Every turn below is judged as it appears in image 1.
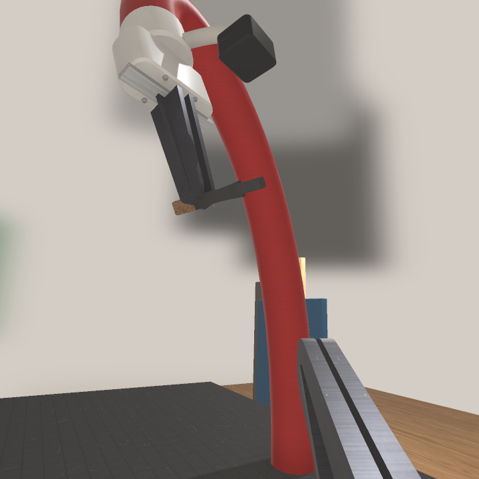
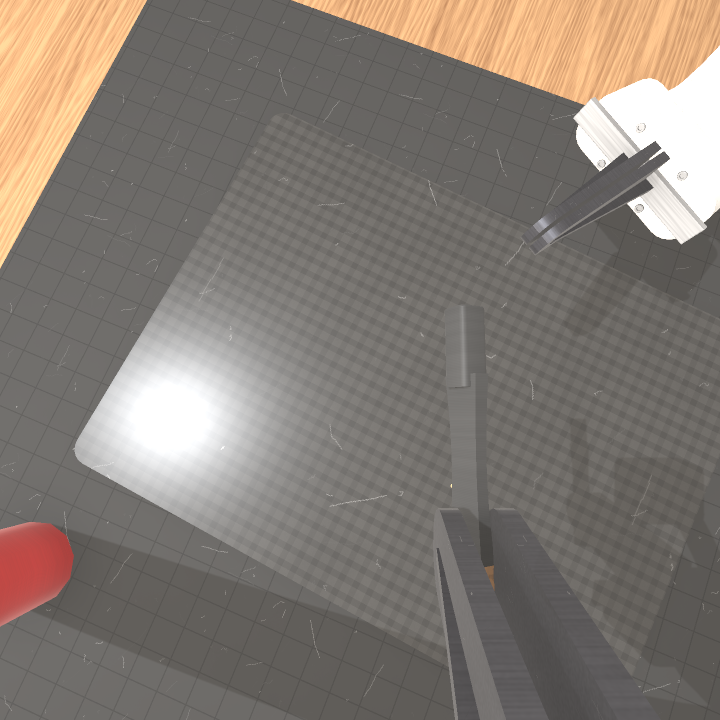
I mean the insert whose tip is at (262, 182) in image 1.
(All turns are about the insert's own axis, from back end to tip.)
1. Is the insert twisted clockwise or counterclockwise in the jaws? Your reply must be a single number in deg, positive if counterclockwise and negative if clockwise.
+28.5
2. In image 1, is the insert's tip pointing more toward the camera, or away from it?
Toward
